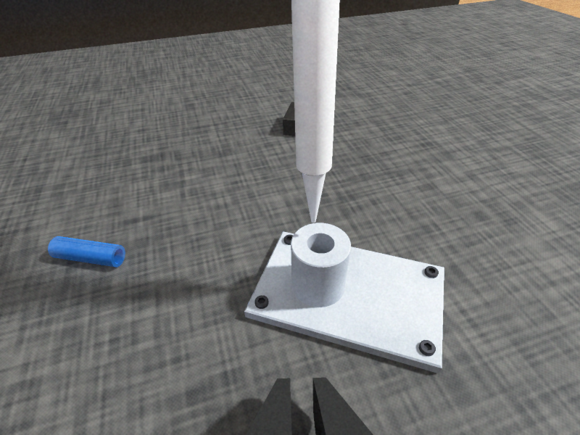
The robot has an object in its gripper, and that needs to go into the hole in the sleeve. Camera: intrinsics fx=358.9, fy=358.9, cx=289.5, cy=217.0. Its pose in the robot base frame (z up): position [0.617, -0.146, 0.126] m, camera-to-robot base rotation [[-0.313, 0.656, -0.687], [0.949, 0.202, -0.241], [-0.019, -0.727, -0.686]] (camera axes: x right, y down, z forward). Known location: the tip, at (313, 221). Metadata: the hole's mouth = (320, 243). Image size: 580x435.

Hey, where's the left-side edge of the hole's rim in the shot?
(306, 242)

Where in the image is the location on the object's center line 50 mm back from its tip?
(314, 88)

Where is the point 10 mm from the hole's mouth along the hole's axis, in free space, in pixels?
(321, 224)

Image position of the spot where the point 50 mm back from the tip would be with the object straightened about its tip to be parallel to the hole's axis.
(318, 91)

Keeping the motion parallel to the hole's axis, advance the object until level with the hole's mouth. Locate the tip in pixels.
(313, 234)

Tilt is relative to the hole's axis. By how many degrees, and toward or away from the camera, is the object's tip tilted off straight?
2 degrees, toward the camera.

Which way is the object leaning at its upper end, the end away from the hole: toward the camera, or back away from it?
Back away from it

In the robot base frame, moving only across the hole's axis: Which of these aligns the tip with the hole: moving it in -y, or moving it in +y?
+y

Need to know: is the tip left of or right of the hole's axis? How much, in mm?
left, 3.1 mm

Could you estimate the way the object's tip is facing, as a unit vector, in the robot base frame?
[0.03, 0.03, -1.00]

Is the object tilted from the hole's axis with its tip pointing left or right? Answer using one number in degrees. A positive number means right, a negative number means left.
1

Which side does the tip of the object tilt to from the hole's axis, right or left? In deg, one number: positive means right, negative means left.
1

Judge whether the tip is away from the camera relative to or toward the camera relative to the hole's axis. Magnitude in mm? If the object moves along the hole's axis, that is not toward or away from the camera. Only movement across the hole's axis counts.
away, 4.2 mm

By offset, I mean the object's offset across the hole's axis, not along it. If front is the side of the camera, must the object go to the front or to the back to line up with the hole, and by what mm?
To the front, 4.2 mm.

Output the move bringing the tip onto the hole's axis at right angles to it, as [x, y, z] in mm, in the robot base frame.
[3.4, 4.0, 0.0]
